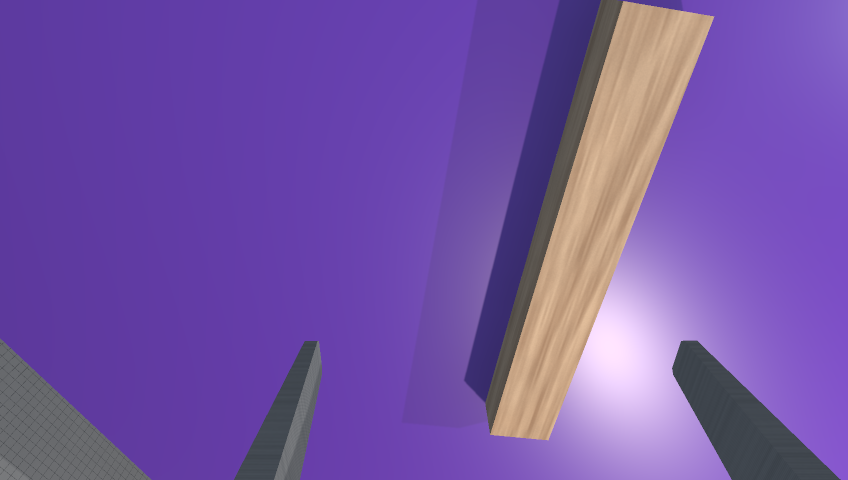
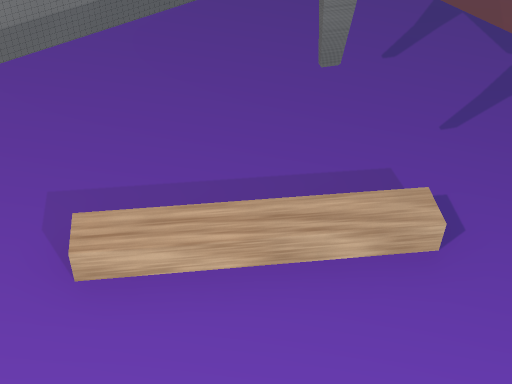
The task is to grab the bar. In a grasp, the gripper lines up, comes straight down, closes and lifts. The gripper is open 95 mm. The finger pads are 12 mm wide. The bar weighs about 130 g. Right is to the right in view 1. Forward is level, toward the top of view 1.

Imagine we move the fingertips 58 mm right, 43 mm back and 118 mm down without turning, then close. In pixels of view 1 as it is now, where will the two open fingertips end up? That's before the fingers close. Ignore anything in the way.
(481, 261) and (663, 262)

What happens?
It's held firmly, and lifts cleanly.
